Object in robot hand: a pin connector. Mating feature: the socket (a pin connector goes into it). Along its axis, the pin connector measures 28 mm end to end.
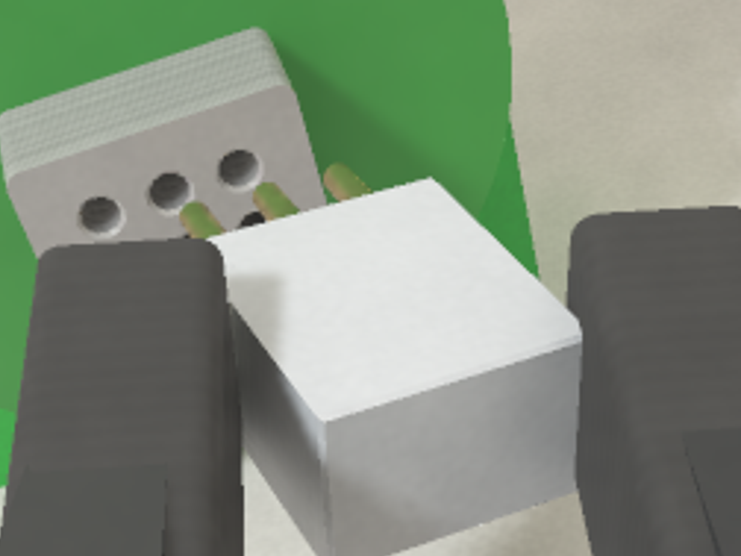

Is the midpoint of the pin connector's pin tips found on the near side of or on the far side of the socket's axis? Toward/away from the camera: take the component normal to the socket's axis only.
Near side
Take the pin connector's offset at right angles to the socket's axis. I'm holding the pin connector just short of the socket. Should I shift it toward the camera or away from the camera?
I should shift it away from the camera.
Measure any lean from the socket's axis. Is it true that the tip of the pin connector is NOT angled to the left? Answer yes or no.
no
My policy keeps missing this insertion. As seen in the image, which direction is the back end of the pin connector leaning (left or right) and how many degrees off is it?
Right, 11 degrees
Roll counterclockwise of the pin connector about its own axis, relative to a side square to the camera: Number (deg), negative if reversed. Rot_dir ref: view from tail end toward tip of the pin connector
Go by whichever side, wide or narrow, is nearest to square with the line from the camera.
-30
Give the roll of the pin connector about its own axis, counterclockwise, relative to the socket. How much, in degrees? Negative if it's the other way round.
-11
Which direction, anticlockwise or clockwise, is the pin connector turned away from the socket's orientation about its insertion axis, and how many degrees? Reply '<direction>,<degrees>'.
clockwise,11
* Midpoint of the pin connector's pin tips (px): (269, 229)
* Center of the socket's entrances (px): (181, 224)
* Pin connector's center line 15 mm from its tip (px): (363, 341)
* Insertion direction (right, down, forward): [-0.25, -0.66, 0.70]
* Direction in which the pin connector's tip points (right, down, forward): [-0.42, -0.59, 0.68]
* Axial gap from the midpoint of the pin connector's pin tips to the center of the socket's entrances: 7.3 mm
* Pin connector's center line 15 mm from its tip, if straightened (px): (319, 359)
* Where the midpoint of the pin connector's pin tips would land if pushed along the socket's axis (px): (249, 175)
